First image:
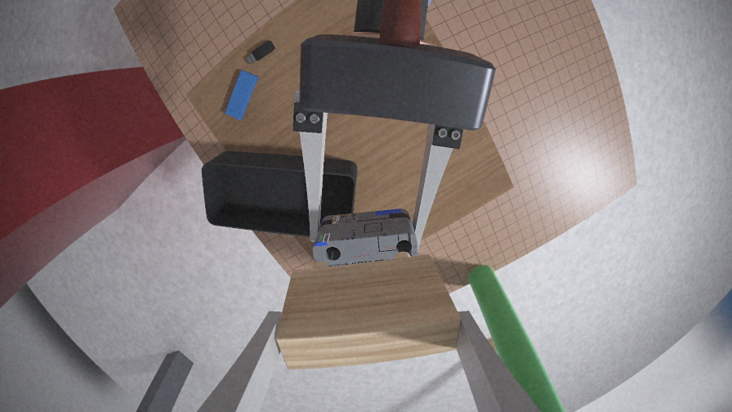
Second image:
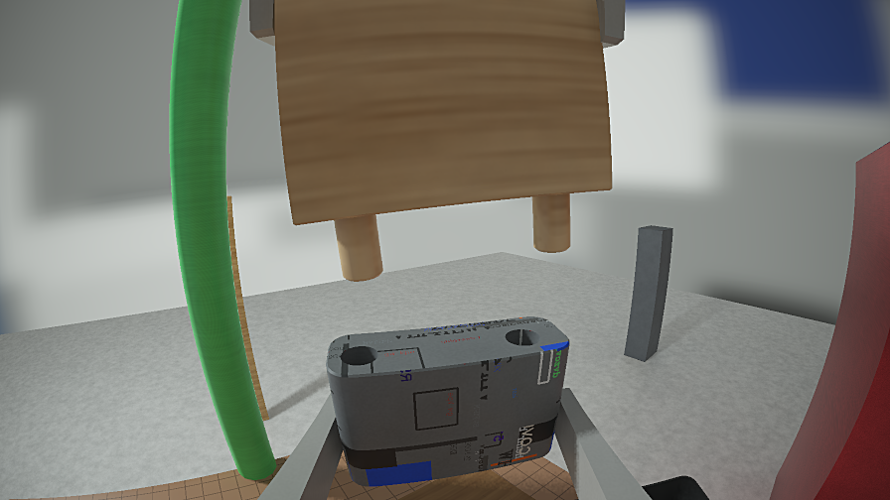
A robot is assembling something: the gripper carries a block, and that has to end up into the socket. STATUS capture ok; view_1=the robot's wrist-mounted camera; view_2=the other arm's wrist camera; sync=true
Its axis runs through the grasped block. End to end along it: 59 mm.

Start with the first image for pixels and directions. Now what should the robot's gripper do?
Tilt the block's rear end 4 deg to the left, pivoting on its leading end. Shift the block 3.8 mm to the right and 6.1 mm further from the camera. Then push it straight in.
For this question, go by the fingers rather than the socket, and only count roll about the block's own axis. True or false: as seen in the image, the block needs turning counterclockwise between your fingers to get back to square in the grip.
False
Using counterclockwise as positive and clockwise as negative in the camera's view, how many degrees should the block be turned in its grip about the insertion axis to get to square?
-5°
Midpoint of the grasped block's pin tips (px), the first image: (361, 263)
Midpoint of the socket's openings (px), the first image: (368, 250)
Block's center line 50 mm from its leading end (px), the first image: (368, 331)
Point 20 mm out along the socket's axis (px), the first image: (368, 268)
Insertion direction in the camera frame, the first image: [0.01, -0.36, 0.93]
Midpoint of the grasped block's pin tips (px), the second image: (462, 261)
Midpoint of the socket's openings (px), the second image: (444, 347)
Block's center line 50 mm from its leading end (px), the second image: (442, 26)
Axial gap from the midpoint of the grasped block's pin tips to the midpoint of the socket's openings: 24.3 mm
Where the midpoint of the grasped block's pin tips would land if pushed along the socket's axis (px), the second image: (462, 359)
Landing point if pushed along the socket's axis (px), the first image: (361, 241)
